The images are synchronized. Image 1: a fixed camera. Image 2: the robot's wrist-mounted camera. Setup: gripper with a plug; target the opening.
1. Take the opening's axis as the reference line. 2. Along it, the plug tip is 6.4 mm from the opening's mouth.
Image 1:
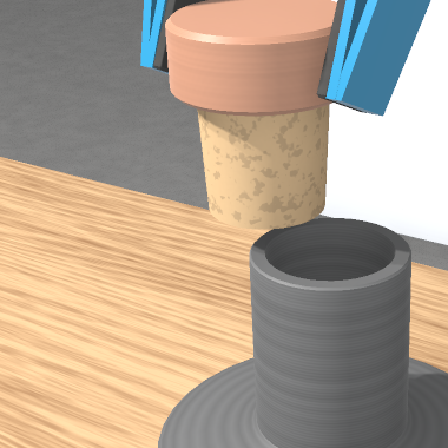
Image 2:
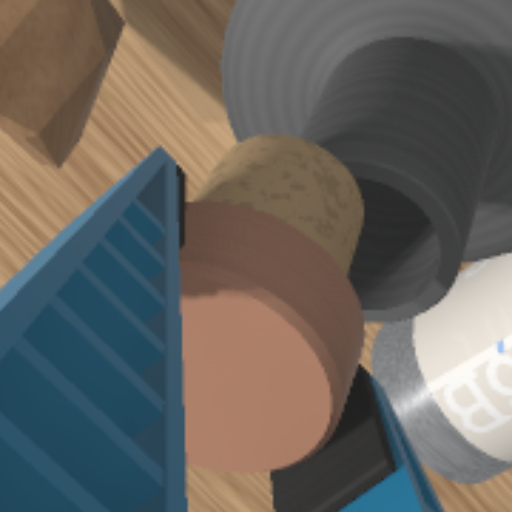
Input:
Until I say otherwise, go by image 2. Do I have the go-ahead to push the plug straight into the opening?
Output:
No. Move the plug 12 mm right and 7 mm away from the camera. Then push it straight in.
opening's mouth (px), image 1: (330, 250)
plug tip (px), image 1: (267, 204)
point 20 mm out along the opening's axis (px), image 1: (329, 152)
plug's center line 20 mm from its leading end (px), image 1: (263, 107)
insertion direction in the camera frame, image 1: [0.03, 0.91, 0.42]
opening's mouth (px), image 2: (357, 246)
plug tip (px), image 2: (285, 203)
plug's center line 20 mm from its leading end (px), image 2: (244, 289)
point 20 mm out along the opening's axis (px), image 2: (324, 331)
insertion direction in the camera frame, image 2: [0.33, -0.65, 0.69]
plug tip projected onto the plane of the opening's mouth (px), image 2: (297, 178)
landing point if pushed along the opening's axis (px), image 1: (268, 234)
